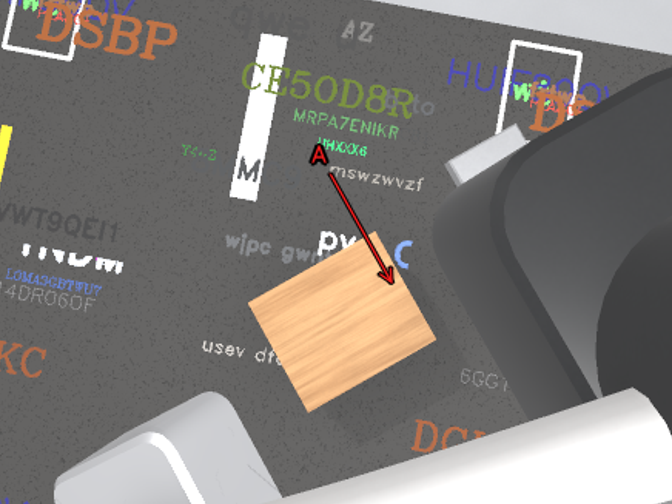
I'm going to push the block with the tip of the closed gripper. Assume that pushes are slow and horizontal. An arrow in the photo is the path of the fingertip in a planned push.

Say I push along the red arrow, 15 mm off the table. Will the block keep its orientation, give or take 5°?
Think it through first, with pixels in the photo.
The push goes from [330, 174] to [391, 281].
In the photo, it goes mostly down.
The center of mass is at [340, 318].
The push's line passes right of the center of mass.
Pushing down, right of the center of mass, turns it clockwise.
Answer: No
